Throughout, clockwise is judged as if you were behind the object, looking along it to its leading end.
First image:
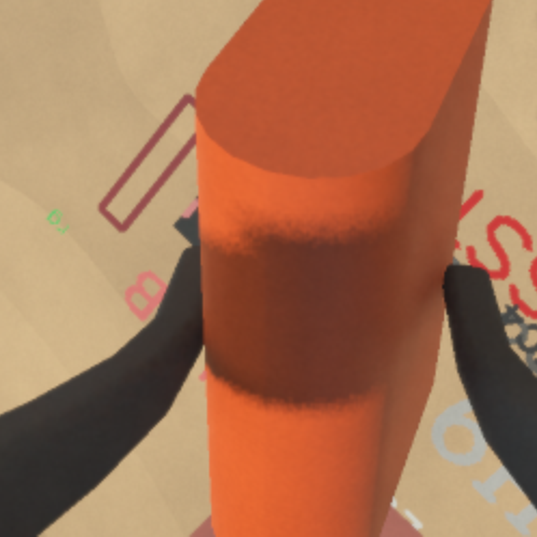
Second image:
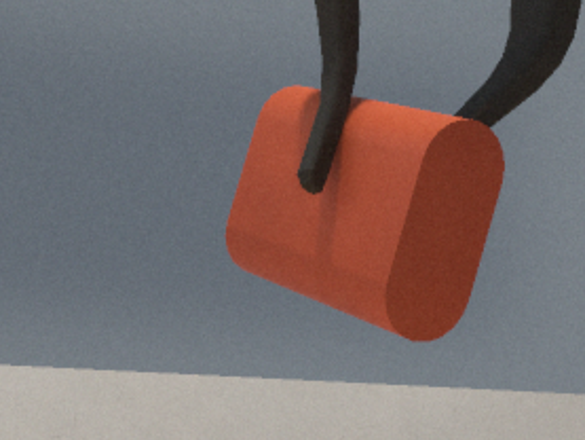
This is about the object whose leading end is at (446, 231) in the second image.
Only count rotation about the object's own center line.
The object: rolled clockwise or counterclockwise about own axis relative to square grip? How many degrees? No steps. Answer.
17.9 degrees clockwise

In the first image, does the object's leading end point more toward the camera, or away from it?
away

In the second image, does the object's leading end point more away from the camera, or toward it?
toward

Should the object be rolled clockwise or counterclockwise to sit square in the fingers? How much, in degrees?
17.9 degrees counterclockwise
